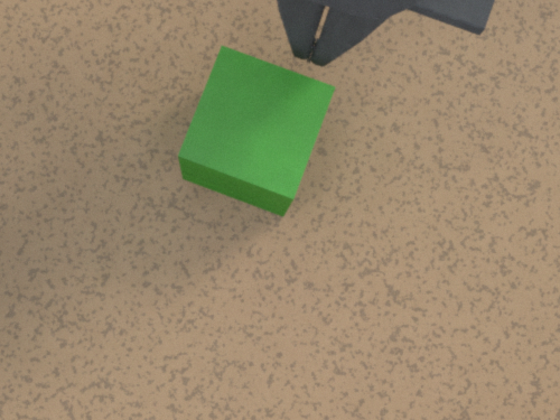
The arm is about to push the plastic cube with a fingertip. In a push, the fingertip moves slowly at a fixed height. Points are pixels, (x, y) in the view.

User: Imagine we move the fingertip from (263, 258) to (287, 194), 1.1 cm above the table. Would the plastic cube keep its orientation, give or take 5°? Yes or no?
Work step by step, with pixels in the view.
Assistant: In the view, it goes mostly up.
The center of mass is at (254, 135). Projected to the push's height, it's at (252, 143).
The push's line passes right of the center of mass.
Pushing up, right of the center of mass, turns it counterclockwise.
Answer: No
